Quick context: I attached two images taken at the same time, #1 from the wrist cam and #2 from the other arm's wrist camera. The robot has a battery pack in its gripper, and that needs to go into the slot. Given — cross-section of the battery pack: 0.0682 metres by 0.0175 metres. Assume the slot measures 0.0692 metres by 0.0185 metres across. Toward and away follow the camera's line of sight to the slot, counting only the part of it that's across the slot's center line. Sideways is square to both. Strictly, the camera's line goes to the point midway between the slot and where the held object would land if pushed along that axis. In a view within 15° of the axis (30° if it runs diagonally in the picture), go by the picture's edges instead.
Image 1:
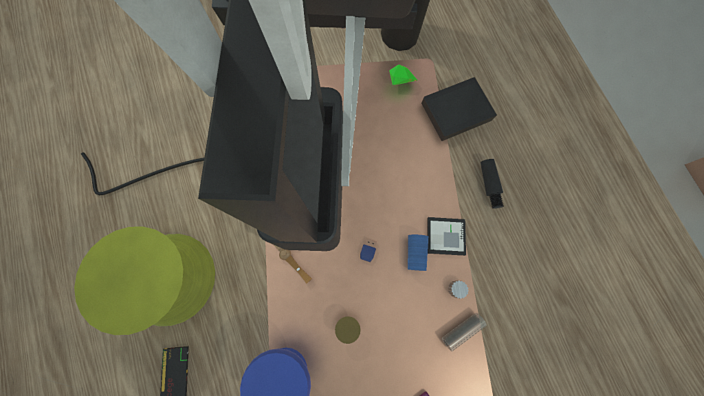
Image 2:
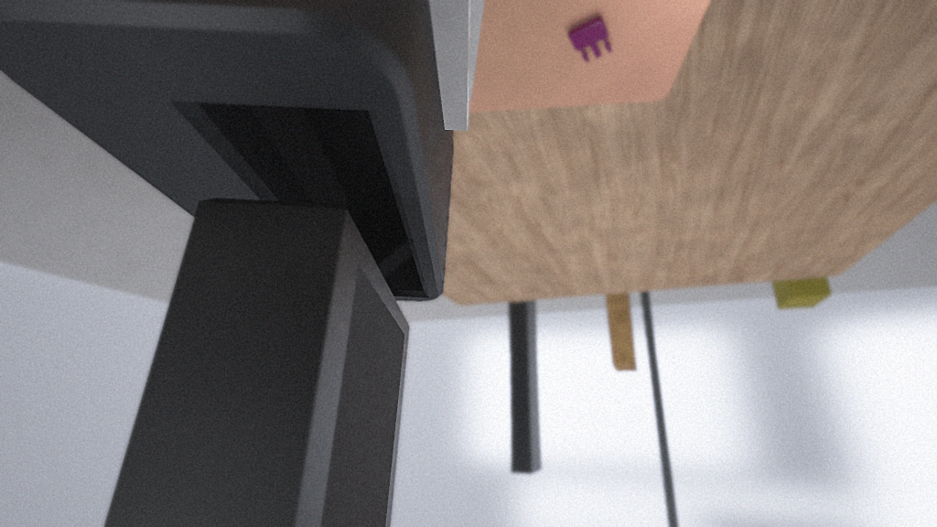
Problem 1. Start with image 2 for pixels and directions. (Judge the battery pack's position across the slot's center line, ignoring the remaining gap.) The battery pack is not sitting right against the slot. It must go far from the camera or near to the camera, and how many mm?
Near to the camera, by 8.3 mm.
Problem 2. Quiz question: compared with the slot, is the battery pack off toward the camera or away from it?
Away from it
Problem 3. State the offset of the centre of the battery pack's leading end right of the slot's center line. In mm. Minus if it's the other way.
-0.6
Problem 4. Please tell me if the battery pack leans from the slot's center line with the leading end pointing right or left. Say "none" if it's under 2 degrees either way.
none
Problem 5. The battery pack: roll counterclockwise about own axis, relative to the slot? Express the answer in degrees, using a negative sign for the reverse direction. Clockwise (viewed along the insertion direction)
0
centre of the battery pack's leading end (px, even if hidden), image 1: (304, 174)
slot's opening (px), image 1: (312, 163)
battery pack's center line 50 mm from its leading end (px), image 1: (283, 130)
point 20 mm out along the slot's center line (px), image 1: (306, 149)
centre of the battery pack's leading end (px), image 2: (346, 282)
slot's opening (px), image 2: (355, 242)
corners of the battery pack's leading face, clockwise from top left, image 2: (216, 197), (340, 204), (405, 320), (348, 317)
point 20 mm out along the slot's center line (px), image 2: (338, 354)
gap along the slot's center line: 5.3 mm
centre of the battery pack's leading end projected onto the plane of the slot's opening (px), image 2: (349, 256)
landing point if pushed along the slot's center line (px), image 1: (305, 177)
